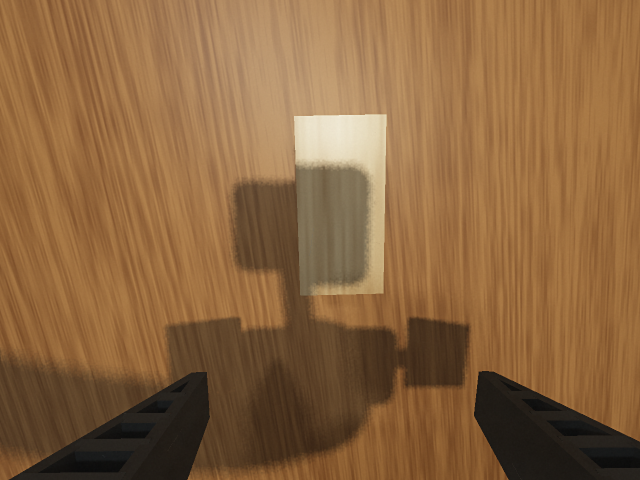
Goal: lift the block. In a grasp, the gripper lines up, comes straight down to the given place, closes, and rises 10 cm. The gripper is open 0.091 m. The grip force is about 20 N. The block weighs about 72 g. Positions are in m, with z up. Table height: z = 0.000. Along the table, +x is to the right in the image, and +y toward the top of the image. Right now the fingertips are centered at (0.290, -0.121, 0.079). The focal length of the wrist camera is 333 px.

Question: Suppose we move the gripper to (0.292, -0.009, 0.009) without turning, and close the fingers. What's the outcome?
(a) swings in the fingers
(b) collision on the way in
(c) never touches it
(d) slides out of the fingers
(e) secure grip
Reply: c

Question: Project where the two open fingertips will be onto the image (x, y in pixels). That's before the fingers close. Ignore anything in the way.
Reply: (241, 90) and (430, 92)

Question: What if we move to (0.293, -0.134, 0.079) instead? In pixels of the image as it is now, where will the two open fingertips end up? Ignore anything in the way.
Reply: (218, 427) and (480, 426)

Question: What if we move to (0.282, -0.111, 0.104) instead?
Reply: (141, 425) and (492, 423)
